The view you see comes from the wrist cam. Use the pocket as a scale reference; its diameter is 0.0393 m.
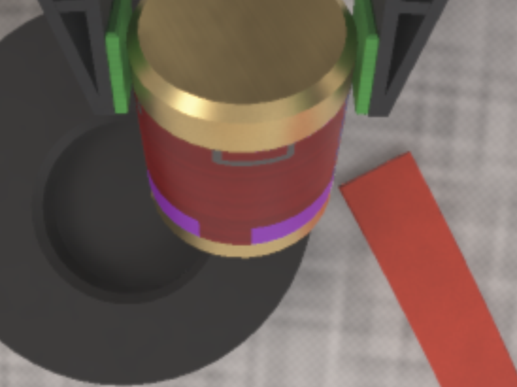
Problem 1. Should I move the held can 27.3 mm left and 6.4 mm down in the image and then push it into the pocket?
No. Swing the held can's back end 5 degrees left and 35 degrees down in the image, pivoting on its leading end. Then make that move, and push it straight in.

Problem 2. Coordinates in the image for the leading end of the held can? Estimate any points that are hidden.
[241, 183]

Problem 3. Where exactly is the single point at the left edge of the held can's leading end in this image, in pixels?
[162, 180]

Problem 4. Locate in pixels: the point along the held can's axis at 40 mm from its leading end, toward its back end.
[241, 52]

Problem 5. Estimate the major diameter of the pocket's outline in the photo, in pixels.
175 px

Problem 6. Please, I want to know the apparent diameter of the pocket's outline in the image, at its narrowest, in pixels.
172 px

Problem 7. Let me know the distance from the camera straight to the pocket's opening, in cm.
19.2 cm

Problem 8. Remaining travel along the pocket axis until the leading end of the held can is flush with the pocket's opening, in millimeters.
Unclear when looking along the axis: probably 2 to 22 mm. A look from the side would settle it.

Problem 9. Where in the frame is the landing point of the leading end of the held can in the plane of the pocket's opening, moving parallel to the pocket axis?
[248, 179]

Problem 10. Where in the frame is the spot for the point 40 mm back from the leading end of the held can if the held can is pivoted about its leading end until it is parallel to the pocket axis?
[213, 198]
